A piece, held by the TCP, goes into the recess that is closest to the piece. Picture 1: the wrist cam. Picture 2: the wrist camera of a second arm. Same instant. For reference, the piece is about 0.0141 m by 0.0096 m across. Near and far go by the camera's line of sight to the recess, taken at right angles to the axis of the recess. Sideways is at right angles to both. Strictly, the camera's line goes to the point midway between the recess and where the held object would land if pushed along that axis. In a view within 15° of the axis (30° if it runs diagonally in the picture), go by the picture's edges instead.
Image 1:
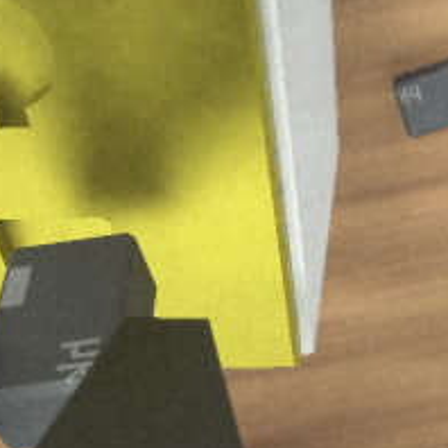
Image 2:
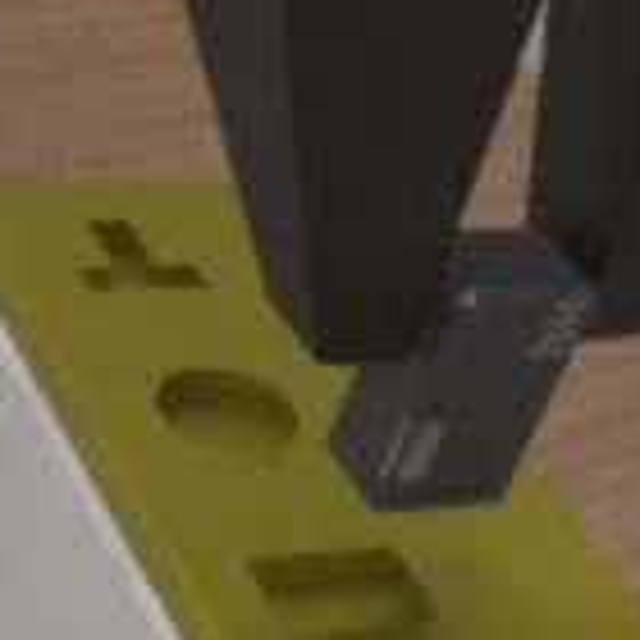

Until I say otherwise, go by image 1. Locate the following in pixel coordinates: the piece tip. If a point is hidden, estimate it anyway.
(87, 266)

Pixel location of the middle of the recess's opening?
(59, 252)

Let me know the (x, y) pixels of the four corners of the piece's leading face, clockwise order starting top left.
(21, 248), (128, 233), (149, 282), (48, 296)

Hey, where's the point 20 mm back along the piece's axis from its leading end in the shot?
(60, 402)

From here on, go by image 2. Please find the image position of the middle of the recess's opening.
(343, 589)

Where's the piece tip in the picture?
(411, 479)

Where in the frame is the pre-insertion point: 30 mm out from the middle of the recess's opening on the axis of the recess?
(432, 281)

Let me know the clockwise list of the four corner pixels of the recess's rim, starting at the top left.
(241, 558), (393, 545), (443, 620), (289, 636)

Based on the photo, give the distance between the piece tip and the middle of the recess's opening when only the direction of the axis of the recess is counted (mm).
8.0 mm

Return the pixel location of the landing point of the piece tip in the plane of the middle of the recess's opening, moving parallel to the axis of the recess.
(388, 554)

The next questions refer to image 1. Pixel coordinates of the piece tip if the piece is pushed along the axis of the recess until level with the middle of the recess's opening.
(102, 224)

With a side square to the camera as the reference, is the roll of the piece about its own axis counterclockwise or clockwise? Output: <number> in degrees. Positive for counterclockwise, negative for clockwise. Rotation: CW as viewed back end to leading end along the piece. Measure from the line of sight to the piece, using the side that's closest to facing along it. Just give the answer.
28

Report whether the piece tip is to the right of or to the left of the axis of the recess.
Right

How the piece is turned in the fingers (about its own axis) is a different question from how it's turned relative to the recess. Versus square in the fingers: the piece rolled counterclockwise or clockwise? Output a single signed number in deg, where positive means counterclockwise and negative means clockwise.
5

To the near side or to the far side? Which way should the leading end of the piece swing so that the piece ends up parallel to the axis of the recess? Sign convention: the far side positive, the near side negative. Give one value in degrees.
1

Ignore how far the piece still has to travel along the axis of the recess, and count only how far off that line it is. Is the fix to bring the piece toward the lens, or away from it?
Away from the lens, 6.7 mm.

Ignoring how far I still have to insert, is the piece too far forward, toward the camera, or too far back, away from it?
It's too far forward.

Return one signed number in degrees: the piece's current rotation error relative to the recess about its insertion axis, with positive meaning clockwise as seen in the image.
-5

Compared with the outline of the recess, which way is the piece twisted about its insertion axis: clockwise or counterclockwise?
It's twisted counterclockwise.
